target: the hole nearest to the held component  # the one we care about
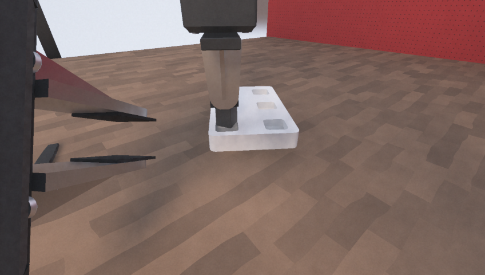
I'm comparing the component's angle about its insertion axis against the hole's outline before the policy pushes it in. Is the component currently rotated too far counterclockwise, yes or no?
No.

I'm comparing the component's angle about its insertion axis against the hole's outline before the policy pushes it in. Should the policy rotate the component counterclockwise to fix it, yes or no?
Yes.

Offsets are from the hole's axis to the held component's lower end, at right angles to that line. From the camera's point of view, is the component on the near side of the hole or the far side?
The far side.

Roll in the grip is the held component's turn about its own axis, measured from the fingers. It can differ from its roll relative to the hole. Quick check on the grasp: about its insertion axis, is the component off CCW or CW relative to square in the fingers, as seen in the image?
CW

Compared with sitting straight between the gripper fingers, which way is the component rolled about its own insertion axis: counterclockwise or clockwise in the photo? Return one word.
clockwise
